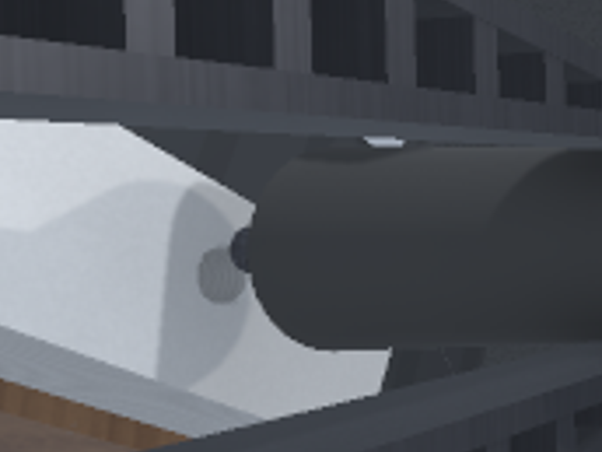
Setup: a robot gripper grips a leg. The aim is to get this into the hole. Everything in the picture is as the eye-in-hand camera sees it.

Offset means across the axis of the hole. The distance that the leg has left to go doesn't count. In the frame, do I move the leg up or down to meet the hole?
down

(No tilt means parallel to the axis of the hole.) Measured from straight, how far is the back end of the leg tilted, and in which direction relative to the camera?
5°, toward the camera

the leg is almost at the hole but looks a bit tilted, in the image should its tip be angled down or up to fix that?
its tip should be angled down.
